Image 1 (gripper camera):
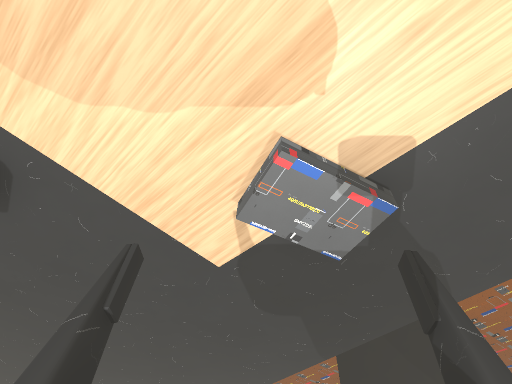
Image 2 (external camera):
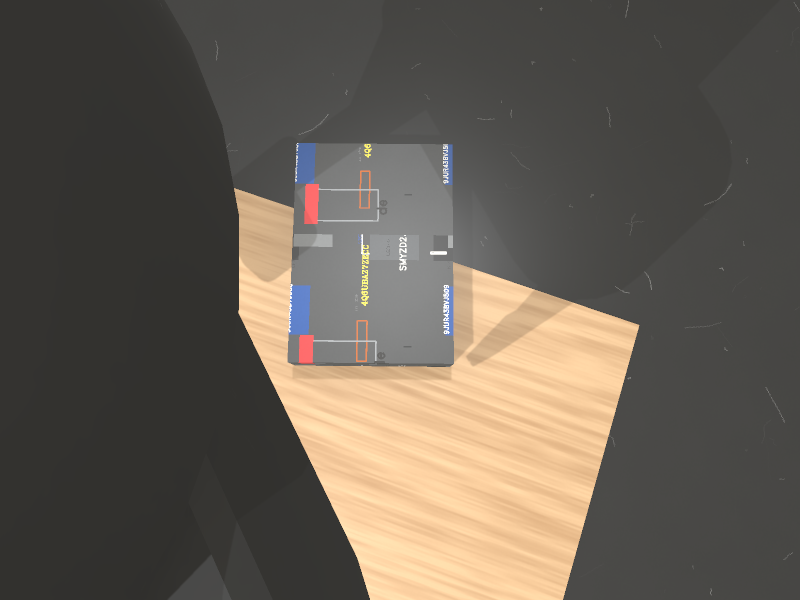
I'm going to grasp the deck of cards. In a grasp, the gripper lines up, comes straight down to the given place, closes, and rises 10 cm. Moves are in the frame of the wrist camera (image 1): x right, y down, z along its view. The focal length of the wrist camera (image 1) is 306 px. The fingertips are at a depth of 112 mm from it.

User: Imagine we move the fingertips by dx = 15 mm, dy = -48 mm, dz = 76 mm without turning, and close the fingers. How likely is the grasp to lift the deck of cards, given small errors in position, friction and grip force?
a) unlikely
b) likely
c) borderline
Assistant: a

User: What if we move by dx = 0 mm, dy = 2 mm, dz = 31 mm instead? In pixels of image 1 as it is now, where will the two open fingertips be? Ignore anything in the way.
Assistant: (166, 243) and (368, 248)

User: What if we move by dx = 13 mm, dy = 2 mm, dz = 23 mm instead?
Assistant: (189, 244) and (406, 250)

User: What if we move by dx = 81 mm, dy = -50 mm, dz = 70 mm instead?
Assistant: (319, 144) and (481, 146)
